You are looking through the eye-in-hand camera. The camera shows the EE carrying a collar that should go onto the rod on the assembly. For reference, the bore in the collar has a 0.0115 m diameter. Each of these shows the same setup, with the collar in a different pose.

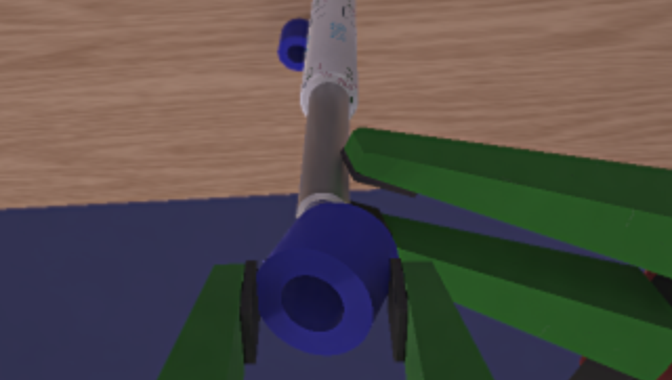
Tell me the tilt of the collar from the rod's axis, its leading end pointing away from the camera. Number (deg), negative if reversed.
0
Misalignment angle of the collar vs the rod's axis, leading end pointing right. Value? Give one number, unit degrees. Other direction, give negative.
18

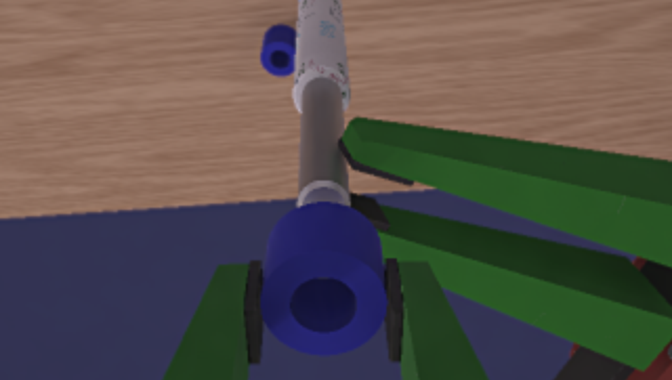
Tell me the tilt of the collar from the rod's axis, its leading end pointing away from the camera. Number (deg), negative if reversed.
0
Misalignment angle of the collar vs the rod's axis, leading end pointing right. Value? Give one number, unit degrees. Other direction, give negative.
1

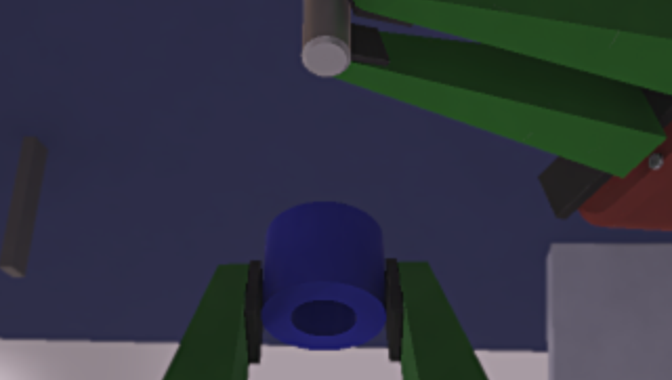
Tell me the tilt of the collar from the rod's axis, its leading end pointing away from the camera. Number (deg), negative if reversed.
0
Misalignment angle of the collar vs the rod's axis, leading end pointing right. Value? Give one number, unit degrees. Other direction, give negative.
0

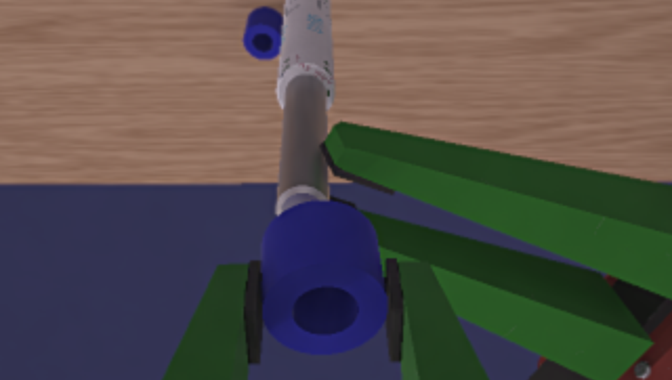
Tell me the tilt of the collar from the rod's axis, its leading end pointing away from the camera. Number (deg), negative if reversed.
-8
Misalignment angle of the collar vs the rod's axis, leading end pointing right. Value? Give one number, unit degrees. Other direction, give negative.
-3

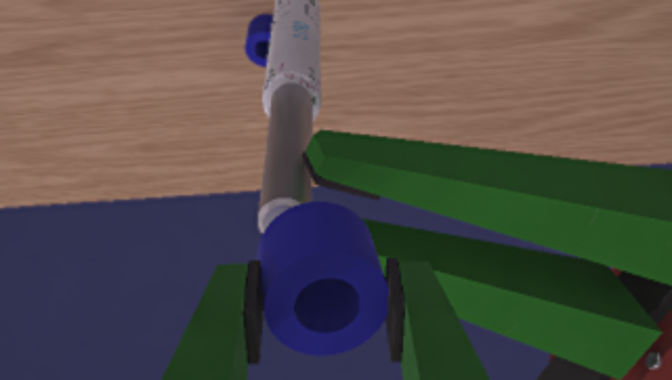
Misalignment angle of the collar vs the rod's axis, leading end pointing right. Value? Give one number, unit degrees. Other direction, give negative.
-7

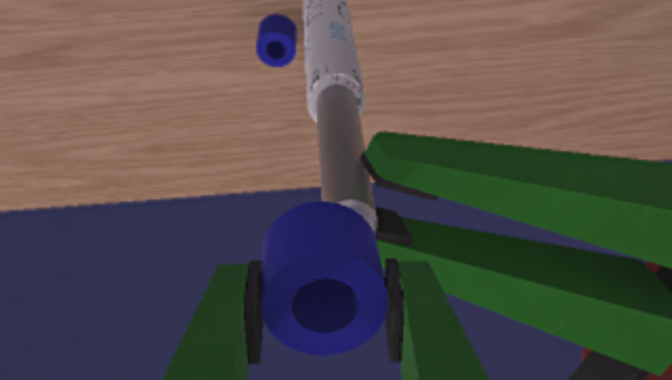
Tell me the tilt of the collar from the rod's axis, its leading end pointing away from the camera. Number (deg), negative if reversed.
0
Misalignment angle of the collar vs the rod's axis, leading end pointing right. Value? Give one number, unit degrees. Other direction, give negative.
-1

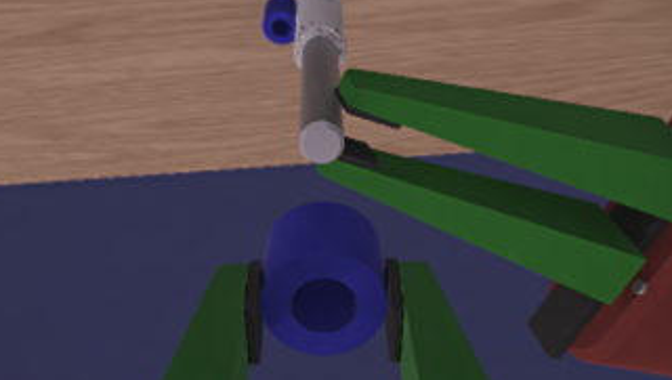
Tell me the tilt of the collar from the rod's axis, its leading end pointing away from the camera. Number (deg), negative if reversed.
0
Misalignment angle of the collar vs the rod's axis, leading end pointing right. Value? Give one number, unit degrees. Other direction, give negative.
0
